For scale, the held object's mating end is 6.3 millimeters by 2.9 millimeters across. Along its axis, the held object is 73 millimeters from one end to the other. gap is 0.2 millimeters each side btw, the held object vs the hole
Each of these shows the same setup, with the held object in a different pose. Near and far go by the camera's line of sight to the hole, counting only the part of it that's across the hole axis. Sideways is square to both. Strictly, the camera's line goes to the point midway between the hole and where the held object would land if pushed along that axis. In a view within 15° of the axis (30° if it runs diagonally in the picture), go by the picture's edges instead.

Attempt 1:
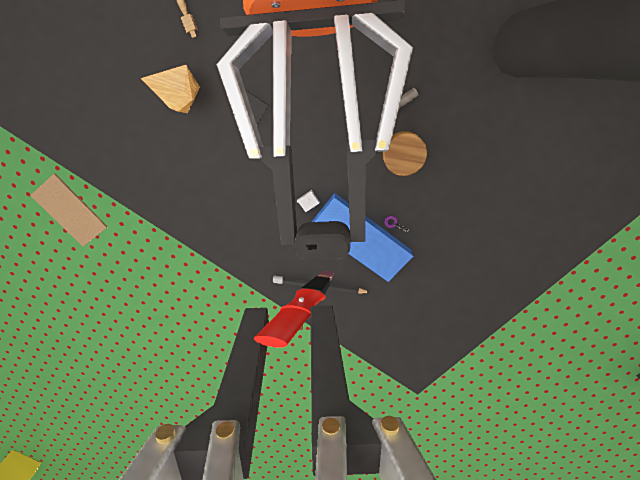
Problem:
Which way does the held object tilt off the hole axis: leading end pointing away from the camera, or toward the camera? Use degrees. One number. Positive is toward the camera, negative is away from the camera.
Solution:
-10
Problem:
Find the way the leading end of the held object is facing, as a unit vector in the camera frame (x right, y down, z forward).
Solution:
[0.30, -0.24, 0.93]

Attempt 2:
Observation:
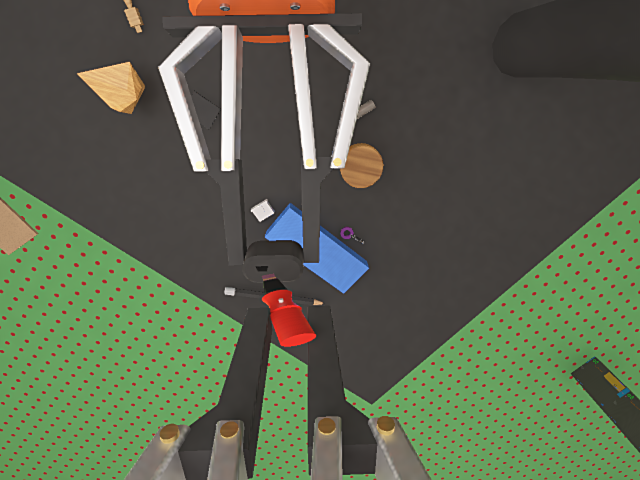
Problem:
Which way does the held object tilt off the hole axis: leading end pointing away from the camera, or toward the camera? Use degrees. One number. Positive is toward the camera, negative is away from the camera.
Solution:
-16
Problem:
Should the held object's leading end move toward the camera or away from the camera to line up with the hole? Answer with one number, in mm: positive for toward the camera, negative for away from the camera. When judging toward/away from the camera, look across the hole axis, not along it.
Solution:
-2.1
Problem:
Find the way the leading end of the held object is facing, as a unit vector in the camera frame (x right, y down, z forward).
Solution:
[-0.28, -0.20, 0.94]

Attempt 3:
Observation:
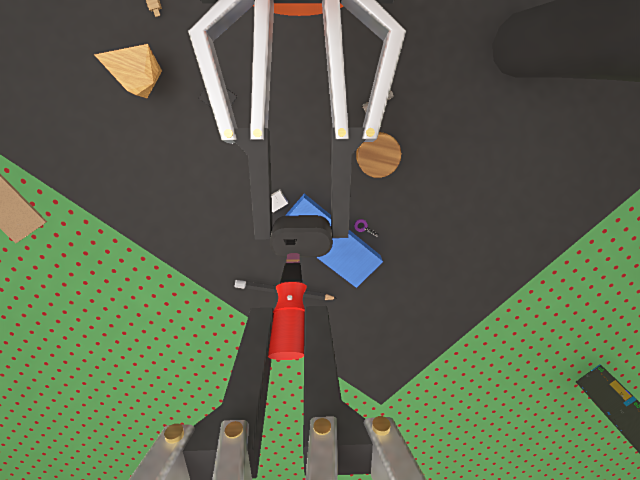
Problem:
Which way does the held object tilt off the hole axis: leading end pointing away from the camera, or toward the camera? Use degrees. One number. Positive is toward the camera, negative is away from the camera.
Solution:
1
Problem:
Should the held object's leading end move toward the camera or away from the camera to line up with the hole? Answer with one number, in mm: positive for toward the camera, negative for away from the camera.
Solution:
3.8
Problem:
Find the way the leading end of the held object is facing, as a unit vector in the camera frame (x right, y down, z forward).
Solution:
[-0.03, -0.43, 0.90]

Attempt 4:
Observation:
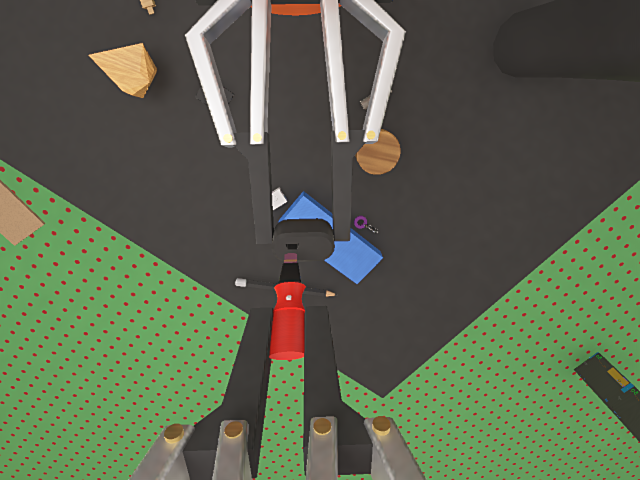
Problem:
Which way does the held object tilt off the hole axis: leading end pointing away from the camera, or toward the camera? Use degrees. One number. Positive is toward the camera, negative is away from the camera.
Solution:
0
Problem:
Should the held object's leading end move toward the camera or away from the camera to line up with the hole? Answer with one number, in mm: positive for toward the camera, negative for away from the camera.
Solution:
2.0
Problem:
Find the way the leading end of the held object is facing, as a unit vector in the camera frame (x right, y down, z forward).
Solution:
[-0.05, -0.43, 0.90]

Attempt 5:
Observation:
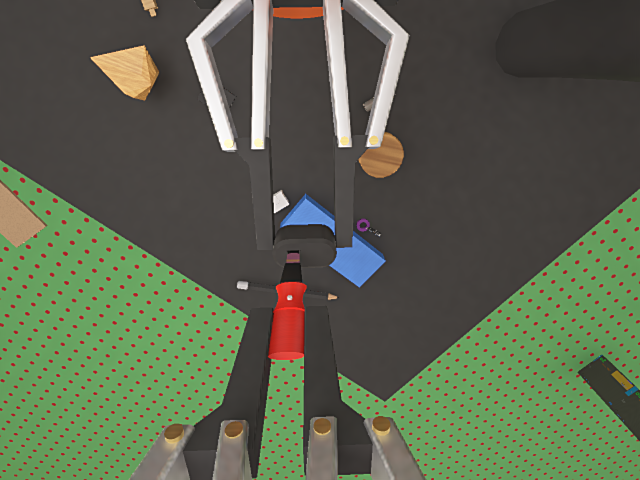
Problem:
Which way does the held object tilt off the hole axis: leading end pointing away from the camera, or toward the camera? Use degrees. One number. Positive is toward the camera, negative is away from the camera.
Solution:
0
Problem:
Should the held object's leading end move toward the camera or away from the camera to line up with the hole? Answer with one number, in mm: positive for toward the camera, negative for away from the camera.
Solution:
0.0
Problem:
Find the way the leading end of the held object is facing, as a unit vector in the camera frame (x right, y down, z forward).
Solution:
[-0.03, -0.43, 0.90]

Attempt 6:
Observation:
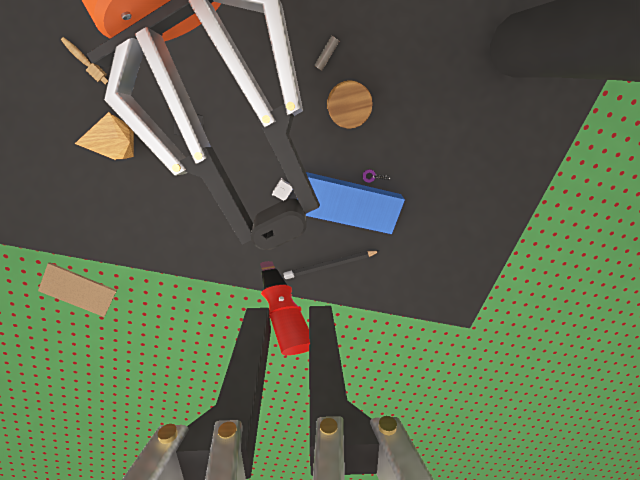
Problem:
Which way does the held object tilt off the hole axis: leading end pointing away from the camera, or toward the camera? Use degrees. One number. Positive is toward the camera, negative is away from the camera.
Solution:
-10
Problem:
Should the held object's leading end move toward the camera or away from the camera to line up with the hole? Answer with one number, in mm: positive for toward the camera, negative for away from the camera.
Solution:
3.6
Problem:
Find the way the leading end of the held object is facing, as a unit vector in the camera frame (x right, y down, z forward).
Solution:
[-0.29, -0.34, 0.89]

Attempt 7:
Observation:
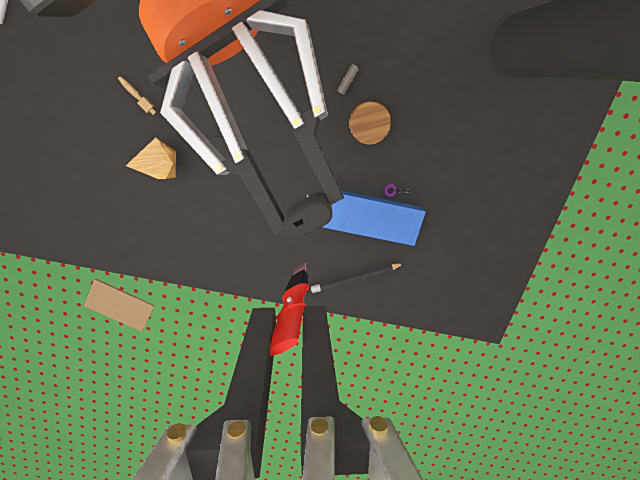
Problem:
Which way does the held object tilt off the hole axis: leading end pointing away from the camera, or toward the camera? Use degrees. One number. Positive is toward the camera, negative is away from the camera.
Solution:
-5
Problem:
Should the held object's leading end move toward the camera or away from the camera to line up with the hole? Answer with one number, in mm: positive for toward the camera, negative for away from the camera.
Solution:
6.1
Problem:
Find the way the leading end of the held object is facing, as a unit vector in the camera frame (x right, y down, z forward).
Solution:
[0.04, -0.30, 0.95]

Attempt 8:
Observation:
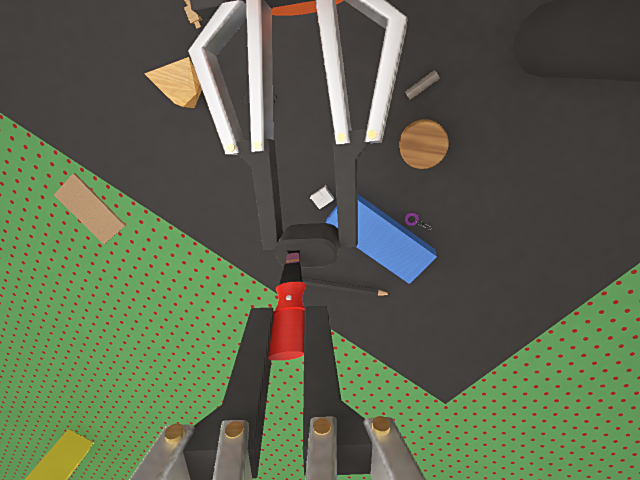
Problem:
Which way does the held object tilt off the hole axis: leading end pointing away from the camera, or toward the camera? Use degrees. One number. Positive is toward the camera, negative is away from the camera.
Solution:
-6
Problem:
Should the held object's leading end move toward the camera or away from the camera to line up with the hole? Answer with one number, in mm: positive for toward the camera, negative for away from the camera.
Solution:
-0.2
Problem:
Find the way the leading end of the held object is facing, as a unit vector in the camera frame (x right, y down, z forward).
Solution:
[-0.03, -0.43, 0.90]
